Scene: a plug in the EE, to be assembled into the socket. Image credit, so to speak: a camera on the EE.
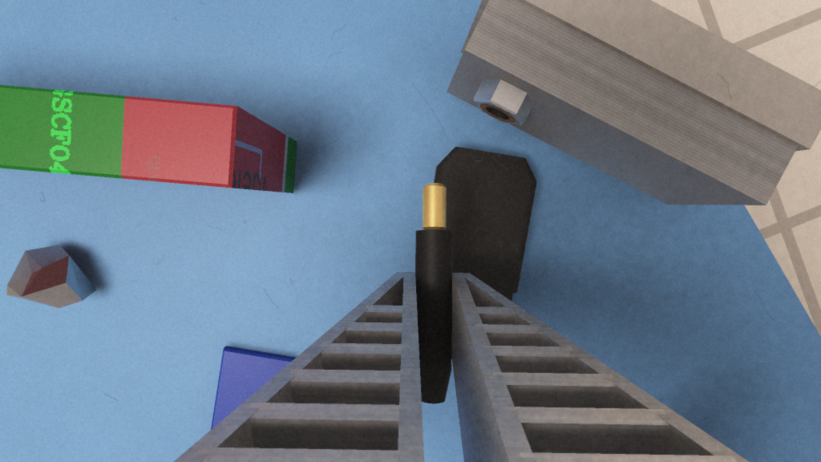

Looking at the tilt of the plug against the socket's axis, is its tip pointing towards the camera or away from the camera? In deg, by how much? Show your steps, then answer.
If it were straight, the plug would be seen about 86° from end-on
It's seen about 79° from end-on
Its tail end leans 86 - 79 = 7° towards the camera, so its tip points away from the camera
Answer: Away, 7°
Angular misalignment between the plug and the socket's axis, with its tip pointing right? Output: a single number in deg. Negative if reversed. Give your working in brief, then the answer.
Tip at (434, 184)
30 mm back along its center line: (433, 314)
If it were straight, that would be at (377, 298)
The difference has a component of 56.4 px right
At about 4.32 px/mm, that's 56.4 / 4.32 = 13.1 mm
Its tail end leans asin(13.1 / 30) = 26° that way, so its tip points left
Answer: -26
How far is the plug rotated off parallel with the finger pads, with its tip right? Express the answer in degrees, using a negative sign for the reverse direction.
0
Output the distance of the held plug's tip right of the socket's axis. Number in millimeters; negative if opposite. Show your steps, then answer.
Tip at (434, 184), socket at (497, 113)
Gap along the axis ≈ 21.1 mm
Pushed straight in, it lands at (475, 102)
Its miss has a component of 24.6 px left
Scale that way ≈ 4.33 px/mm
Offset = 24.6 / 4.33 = 5.7 mm
Answer: -5.7
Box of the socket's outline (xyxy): [485, 106, 509, 119]
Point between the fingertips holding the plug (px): (432, 302)
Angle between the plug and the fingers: 66°
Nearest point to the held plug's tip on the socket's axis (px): (456, 195)
